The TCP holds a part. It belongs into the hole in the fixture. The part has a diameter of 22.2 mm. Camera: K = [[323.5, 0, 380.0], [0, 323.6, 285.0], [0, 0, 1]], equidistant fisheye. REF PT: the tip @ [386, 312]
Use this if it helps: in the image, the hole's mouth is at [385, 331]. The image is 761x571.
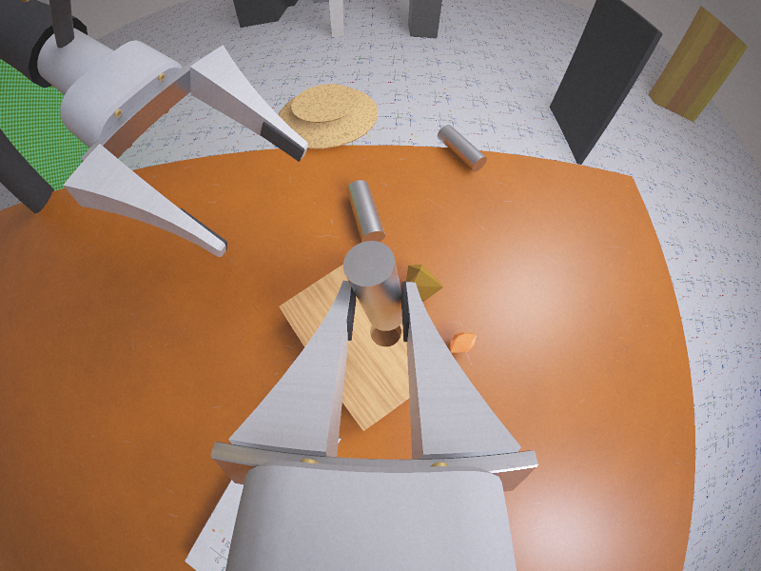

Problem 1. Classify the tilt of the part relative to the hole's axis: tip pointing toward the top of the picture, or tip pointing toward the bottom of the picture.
Down
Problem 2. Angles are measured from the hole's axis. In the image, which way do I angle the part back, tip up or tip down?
Tip up
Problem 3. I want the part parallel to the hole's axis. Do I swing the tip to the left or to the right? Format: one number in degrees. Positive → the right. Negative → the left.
-9
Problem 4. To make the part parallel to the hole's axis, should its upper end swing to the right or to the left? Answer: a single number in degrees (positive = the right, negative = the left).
9
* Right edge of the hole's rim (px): [401, 331]
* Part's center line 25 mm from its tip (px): [380, 296]
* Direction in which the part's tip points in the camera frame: [0.14, 0.43, 0.89]
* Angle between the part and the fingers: 61 degrees
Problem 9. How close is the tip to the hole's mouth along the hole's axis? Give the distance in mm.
Can't tell exactly when looking along the axis: about 28 to 52 mm. A look from the side would help.
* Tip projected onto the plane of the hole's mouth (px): [384, 331]
